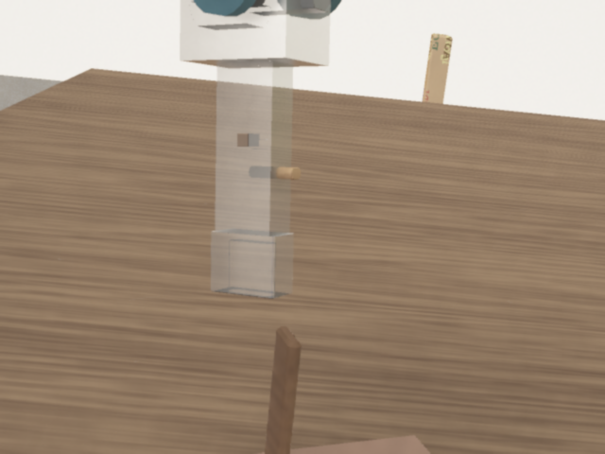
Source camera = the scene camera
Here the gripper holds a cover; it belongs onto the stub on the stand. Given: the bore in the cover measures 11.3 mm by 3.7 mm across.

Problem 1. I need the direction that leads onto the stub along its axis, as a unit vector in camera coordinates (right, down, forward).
[-0.10, 0.95, 0.30]
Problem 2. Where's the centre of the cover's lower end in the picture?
[251, 292]
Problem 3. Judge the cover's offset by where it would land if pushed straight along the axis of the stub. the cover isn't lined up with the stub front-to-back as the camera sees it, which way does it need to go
back, away from the camera
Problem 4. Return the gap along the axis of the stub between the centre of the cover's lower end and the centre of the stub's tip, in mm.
13.4 mm
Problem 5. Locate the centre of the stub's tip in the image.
[289, 334]
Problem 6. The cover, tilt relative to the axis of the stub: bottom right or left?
Right
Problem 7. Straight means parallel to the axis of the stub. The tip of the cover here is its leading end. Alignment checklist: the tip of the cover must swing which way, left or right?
left
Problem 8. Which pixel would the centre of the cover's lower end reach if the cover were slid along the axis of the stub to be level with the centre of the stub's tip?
[246, 348]
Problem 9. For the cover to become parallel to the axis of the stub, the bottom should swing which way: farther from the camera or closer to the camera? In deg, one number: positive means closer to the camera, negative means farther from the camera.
-11.5
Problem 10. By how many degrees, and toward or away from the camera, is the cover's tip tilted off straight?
11.5 degrees, toward the camera.
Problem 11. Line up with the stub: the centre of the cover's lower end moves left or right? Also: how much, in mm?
Right, 9.4 mm
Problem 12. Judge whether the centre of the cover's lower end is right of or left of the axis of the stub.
Left
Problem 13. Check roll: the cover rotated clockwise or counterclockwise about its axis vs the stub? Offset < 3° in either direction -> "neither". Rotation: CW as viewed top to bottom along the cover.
Counterclockwise
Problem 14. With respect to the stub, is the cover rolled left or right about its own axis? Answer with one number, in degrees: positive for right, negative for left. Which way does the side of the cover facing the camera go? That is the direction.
40.4
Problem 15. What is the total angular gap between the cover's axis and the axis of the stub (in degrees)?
12.3°
